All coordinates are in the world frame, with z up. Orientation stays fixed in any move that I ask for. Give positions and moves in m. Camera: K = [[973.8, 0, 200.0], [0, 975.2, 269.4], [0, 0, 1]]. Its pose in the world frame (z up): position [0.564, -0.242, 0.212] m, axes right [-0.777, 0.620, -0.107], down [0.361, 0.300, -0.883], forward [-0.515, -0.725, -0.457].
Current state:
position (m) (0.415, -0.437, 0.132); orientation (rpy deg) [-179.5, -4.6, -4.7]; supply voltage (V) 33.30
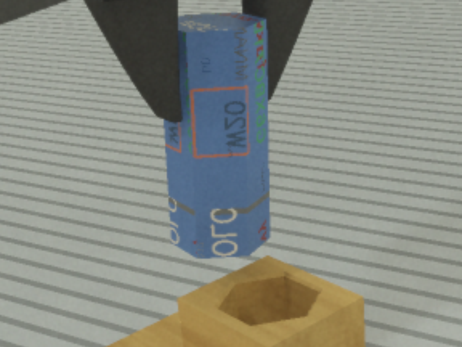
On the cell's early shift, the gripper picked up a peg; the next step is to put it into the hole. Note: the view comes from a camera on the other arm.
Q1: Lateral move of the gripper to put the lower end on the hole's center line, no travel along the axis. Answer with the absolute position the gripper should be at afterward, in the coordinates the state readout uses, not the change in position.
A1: (0.415, -0.418, 0.132)
